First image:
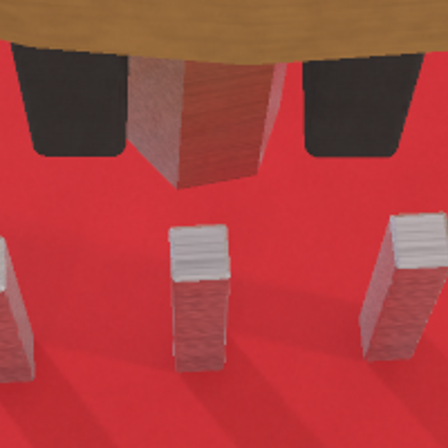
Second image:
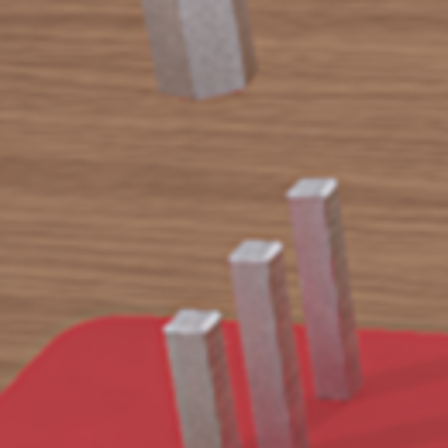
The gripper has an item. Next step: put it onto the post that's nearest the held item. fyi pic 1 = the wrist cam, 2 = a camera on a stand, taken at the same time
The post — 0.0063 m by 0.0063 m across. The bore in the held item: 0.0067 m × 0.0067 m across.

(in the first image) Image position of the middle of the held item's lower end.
x=201, y=122
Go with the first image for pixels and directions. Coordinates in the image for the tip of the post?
x=199, y=251
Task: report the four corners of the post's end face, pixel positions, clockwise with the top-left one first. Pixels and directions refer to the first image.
x=173, y=229, x=222, y=226, x=226, y=273, x=176, y=276
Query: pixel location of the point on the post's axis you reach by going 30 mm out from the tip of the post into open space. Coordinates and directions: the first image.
x=201, y=140
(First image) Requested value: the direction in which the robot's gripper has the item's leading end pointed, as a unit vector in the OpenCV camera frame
[-0.04, 0.46, 0.89]
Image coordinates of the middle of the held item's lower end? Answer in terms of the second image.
x=209, y=83
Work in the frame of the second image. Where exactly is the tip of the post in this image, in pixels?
x=254, y=249
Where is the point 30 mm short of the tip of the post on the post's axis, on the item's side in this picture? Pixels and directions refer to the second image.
x=226, y=62
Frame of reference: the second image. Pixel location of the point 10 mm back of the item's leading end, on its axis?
x=197, y=18
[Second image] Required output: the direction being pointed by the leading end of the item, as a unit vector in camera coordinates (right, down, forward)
[0.09, 0.89, 0.46]
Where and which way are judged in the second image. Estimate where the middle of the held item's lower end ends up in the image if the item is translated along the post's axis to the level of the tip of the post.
x=234, y=247
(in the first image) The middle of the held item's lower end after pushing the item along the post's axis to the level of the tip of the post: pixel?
x=200, y=221
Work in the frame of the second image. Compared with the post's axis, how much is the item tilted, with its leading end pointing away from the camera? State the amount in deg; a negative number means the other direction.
-3
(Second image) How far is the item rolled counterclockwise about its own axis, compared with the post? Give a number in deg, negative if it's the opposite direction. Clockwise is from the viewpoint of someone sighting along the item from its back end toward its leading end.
9
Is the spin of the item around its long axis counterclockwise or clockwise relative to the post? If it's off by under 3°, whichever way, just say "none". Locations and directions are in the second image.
Counterclockwise
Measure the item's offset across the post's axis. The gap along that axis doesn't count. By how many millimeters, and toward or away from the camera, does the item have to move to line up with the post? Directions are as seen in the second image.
2 mm toward the camera.
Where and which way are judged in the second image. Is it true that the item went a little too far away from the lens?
Yes
